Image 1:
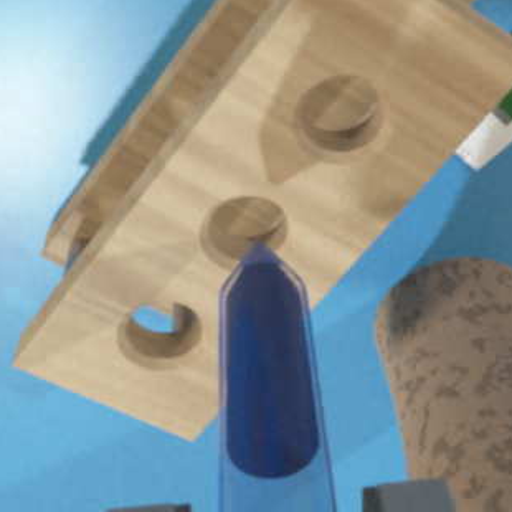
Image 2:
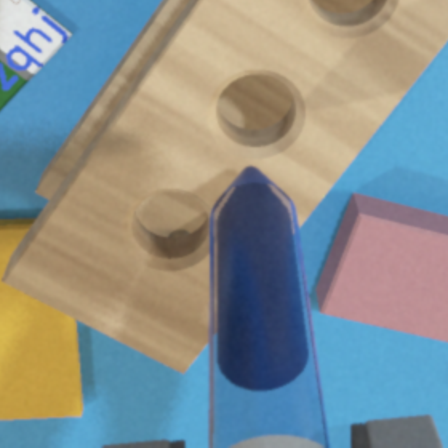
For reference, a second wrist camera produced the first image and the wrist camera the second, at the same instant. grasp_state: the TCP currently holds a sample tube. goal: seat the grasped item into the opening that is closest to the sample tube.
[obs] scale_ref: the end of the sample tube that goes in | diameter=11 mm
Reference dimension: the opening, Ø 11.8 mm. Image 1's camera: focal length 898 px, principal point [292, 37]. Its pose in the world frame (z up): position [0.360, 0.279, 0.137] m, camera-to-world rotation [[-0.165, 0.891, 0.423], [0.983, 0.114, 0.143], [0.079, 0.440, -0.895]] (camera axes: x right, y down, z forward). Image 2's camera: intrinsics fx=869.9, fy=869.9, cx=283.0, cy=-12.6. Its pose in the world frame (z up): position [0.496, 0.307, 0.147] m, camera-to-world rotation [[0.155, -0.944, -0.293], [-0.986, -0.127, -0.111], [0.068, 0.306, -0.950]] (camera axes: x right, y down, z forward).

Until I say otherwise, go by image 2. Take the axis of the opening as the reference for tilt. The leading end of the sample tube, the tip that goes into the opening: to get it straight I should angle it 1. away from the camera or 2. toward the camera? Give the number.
1
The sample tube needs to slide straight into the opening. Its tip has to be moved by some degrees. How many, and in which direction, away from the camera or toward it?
4 degrees, away from the camera.
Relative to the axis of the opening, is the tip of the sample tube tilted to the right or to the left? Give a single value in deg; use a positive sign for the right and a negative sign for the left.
0
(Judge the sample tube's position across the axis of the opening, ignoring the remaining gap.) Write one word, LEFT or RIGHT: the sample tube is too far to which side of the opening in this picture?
LEFT
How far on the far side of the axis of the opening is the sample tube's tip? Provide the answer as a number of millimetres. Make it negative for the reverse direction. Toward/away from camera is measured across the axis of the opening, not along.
4.3
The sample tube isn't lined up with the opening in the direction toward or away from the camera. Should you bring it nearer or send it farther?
Nearer
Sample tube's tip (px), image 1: [260, 251]
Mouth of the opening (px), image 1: [249, 234]
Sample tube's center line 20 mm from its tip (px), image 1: [267, 357]
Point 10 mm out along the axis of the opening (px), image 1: [251, 282]
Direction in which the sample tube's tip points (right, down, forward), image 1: [-0.07, -0.37, 0.92]
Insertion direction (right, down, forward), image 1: [-0.08, -0.44, 0.89]
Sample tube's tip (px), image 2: [250, 174]
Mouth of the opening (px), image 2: [256, 115]
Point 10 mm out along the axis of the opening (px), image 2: [259, 148]
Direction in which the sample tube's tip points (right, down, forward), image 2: [-0.07, -0.37, 0.92]
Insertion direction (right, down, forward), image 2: [-0.07, -0.31, 0.95]
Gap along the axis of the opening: 9.1 mm
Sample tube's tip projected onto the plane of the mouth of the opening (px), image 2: [248, 142]
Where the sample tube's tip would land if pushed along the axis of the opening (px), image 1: [257, 209]
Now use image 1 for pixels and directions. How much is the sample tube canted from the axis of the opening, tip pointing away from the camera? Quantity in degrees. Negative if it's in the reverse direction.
4
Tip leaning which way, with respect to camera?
Away from the camera.
